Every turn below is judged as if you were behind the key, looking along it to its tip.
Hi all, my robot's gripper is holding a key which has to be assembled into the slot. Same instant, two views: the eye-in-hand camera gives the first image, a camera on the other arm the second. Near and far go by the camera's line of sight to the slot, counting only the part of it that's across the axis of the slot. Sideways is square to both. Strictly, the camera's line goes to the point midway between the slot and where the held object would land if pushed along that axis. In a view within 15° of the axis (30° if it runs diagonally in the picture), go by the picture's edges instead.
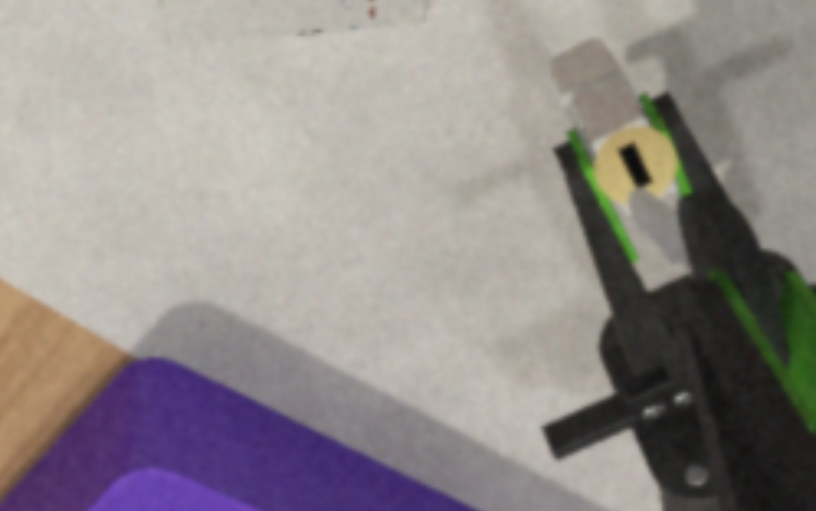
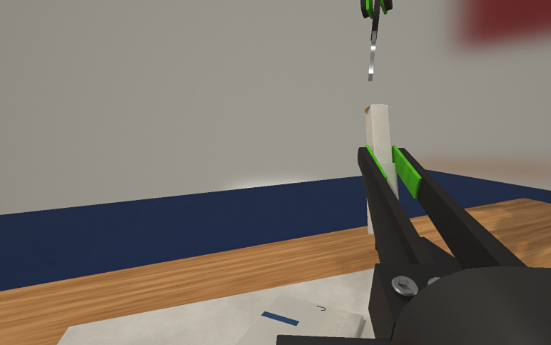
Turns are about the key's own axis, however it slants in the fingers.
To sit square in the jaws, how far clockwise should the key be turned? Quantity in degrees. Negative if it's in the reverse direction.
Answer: 20
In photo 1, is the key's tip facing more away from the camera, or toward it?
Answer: Away
